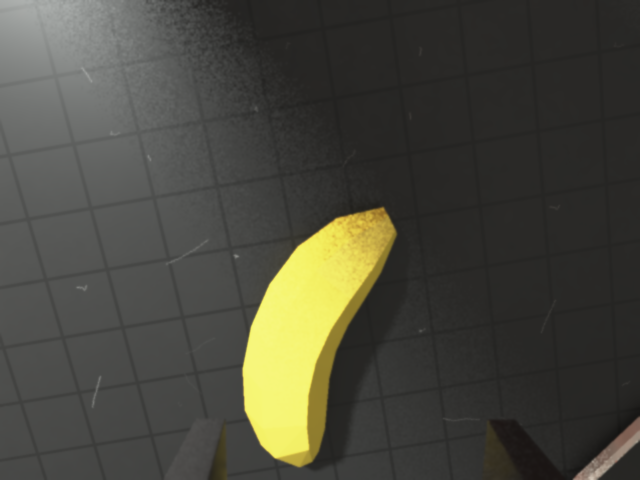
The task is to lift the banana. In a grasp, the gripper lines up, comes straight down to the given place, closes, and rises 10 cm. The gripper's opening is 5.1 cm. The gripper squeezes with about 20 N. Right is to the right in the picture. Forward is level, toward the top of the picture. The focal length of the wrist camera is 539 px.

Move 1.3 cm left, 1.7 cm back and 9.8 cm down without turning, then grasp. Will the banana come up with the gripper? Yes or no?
Yes

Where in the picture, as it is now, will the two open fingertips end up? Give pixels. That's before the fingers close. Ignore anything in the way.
(231, 344) and (365, 345)

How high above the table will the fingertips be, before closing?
0.9 cm

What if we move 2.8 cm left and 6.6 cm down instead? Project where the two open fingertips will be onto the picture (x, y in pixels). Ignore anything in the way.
(169, 335) and (330, 336)
